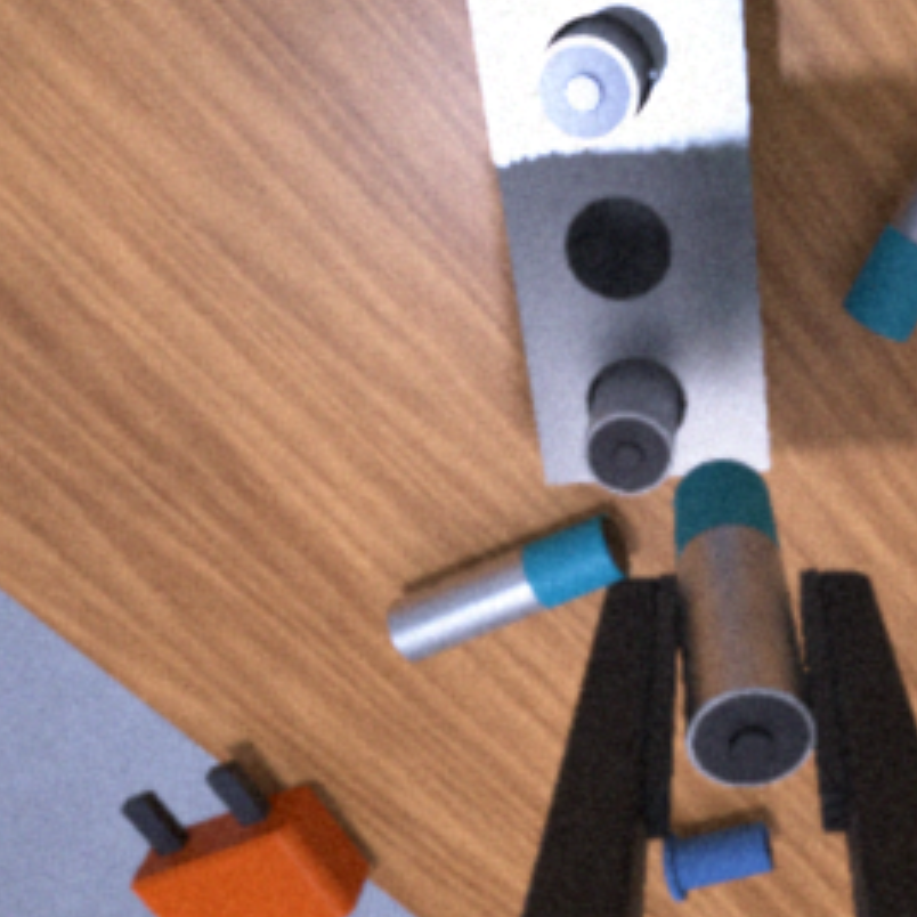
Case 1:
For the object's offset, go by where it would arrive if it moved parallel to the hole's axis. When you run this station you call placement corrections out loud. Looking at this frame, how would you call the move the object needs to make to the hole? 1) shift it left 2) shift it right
1
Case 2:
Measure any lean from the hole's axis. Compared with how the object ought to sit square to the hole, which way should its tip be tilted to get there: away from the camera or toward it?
Away from the camera
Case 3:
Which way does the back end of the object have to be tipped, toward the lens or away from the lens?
Toward the lens
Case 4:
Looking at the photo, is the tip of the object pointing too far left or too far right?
It's pointing too far left.
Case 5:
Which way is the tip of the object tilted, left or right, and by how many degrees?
Left, 4 degrees
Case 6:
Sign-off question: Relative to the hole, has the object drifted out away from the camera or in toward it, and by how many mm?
Out away from the camera, 27.2 mm
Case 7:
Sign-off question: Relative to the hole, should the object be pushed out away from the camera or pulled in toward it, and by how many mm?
In toward the camera, 27.2 mm
